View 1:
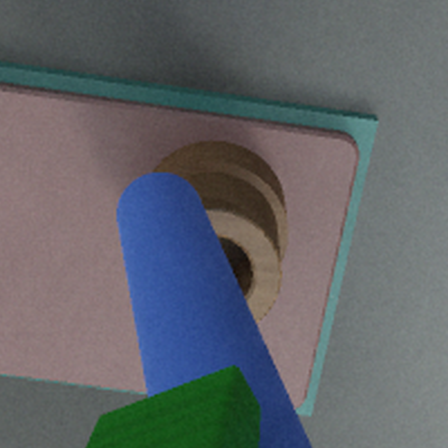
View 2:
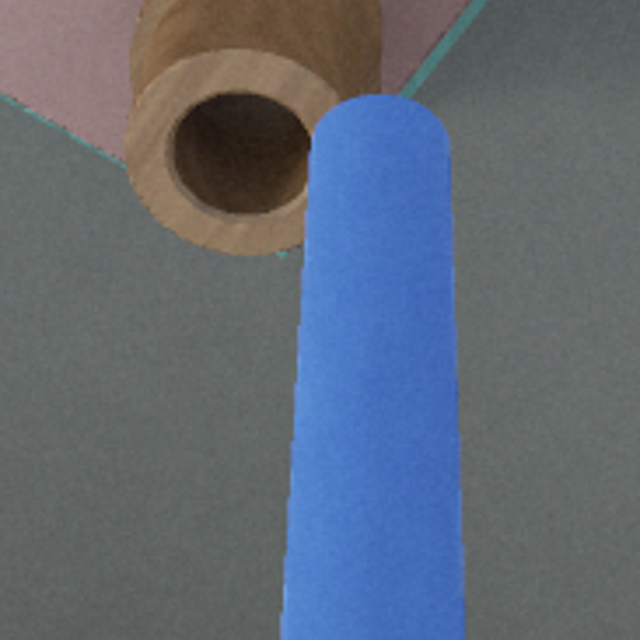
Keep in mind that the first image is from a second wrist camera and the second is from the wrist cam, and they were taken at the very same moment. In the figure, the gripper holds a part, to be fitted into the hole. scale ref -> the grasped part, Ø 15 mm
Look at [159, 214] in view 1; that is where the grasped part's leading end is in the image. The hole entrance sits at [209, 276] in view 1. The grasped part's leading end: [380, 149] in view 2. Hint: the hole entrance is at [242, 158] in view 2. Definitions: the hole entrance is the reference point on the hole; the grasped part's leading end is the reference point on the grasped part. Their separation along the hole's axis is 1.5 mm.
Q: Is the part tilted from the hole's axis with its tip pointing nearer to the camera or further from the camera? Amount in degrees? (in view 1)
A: 6° further
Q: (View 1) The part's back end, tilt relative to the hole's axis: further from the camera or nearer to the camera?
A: Nearer
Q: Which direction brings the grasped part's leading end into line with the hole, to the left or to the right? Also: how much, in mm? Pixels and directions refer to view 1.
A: 10.0 mm right
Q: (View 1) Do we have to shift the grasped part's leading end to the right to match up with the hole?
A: Yes
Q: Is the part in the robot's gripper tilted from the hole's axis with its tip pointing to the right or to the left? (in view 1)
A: Left
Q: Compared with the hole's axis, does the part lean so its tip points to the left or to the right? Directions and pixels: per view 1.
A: Left
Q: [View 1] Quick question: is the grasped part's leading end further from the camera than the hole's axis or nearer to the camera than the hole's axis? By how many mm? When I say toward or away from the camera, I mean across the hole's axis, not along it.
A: 11.4 mm nearer
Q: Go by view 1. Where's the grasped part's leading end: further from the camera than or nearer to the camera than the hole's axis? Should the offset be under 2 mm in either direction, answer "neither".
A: Nearer
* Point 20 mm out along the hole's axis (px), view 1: [206, 328]
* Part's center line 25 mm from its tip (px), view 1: [174, 263]
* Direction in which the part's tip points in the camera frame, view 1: [-0.13, -0.42, 0.90]
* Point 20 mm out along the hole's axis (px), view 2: [227, 261]
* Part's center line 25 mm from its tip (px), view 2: [377, 317]
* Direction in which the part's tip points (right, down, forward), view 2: [0.01, -0.73, 0.68]
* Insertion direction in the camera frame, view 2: [0.01, -0.60, 0.80]
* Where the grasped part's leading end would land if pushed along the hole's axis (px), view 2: [380, 142]
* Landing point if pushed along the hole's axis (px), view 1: [160, 211]
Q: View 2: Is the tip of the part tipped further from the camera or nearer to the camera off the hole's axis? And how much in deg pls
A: 10° nearer
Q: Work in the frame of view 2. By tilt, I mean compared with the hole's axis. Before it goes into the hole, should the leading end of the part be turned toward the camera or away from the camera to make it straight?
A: away
